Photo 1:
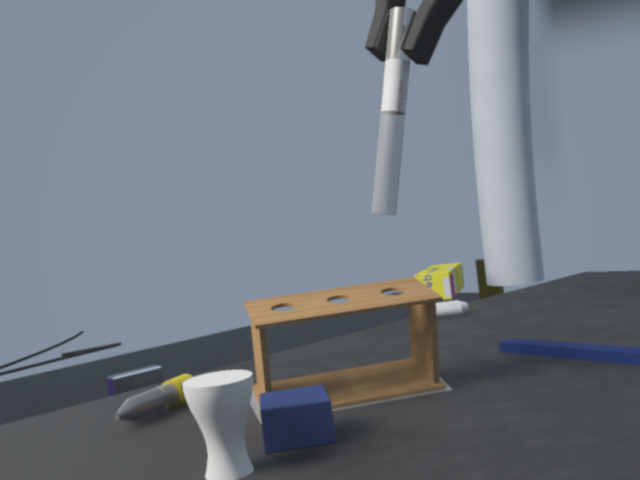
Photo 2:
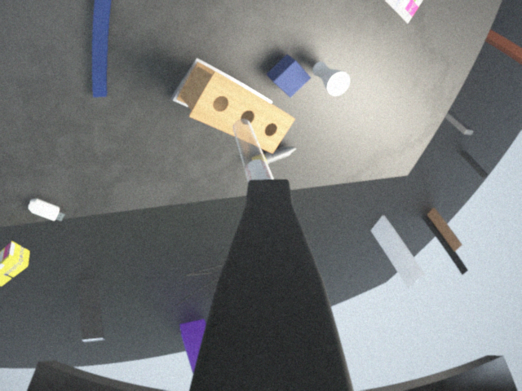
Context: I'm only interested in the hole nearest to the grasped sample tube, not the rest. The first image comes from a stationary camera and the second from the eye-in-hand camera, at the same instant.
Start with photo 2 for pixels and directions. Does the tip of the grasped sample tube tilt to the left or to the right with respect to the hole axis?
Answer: Right
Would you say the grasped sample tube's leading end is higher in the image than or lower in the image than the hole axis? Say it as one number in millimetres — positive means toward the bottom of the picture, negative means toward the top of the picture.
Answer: 3.2
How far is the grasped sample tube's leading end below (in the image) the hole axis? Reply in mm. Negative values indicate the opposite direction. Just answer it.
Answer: 3.2
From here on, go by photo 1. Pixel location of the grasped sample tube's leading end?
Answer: x=383, y=214
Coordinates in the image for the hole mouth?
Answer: x=393, y=291
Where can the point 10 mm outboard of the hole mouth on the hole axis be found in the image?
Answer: x=392, y=271
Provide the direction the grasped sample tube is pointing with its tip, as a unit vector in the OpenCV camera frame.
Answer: [-0.09, 1.00, 0.00]
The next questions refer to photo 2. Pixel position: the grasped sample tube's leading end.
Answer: x=241, y=126
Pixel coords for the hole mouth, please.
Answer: x=220, y=103
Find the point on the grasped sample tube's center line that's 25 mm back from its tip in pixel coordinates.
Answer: x=248, y=145
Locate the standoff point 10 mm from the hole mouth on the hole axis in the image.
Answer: x=225, y=108
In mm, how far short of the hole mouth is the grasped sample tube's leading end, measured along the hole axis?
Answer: 37.5 mm
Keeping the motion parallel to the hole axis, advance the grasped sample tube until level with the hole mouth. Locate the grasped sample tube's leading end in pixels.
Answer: x=220, y=107
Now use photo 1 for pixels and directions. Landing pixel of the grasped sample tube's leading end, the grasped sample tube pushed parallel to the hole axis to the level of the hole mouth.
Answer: x=388, y=290
